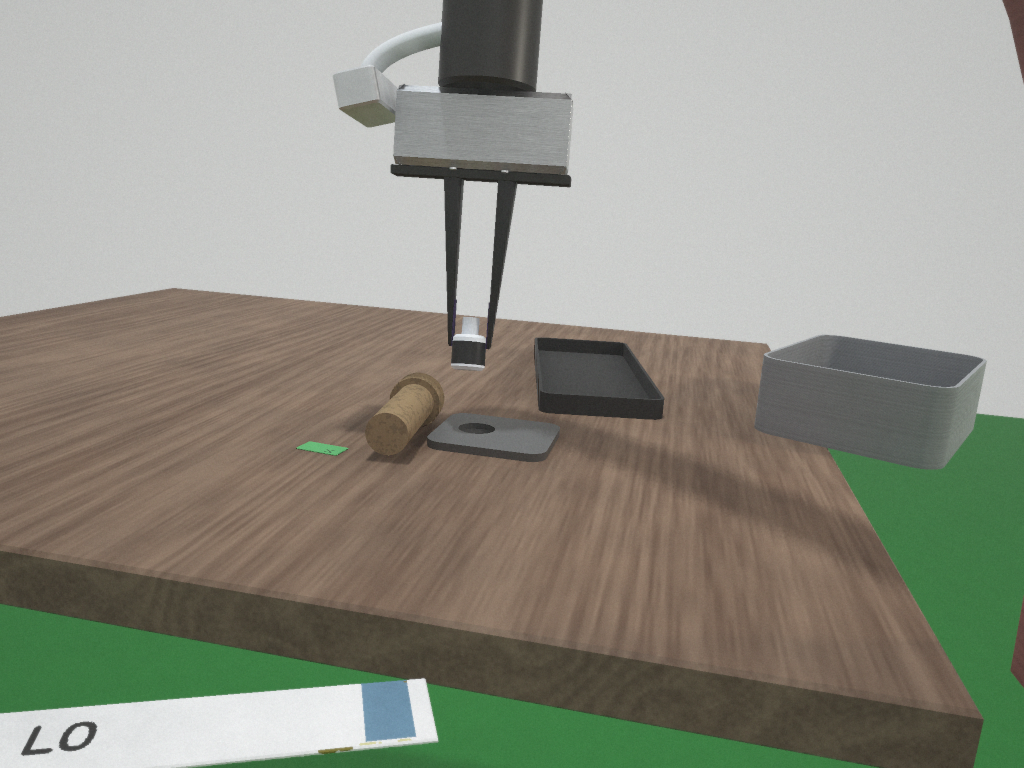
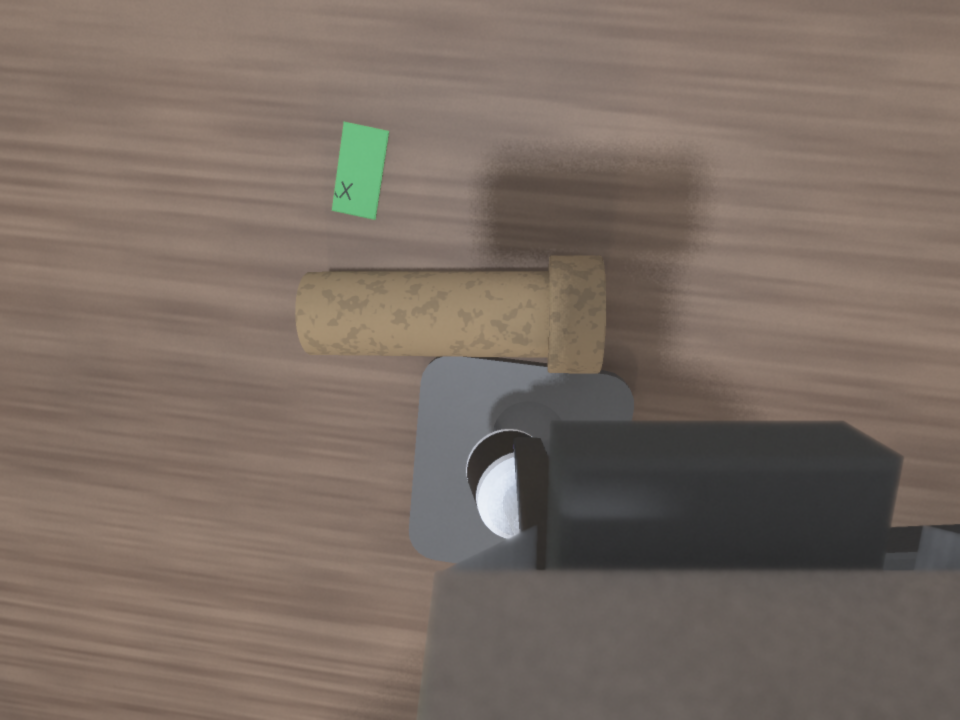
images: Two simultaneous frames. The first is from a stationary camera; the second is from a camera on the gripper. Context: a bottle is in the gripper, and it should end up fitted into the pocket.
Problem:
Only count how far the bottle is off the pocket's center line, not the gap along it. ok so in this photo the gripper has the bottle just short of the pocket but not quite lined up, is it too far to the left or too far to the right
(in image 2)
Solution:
too far to the left
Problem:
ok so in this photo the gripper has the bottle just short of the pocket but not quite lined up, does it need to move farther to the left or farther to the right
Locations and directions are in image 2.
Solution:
farther to the right
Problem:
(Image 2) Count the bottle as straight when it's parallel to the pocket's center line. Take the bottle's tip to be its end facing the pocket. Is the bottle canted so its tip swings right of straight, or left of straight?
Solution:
Left
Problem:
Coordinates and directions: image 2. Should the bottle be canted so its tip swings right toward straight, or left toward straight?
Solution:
Right
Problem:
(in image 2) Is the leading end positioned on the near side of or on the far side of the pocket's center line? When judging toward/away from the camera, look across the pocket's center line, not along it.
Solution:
Near side
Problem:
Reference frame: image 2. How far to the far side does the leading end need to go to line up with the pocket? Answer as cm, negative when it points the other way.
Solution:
0.71
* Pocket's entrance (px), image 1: [476, 428]
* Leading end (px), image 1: [467, 370]
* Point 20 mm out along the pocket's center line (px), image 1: [478, 400]
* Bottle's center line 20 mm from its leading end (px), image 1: [469, 340]
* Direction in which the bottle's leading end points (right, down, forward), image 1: [-0.07, 1.00, -0.04]
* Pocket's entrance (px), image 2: [529, 436]
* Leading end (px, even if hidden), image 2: [504, 464]
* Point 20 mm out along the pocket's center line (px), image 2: [527, 458]
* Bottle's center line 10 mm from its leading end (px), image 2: [512, 479]
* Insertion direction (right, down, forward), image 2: [0.10, -0.25, 0.96]
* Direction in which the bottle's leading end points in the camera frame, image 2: [-0.17, -0.23, 0.96]
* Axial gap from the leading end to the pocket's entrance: 4.24 cm
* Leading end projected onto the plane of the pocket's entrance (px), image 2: [511, 415]
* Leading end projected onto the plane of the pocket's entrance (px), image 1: [464, 429]
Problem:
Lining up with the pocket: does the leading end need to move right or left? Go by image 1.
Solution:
Right
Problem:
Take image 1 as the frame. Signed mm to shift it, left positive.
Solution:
-8.4 mm
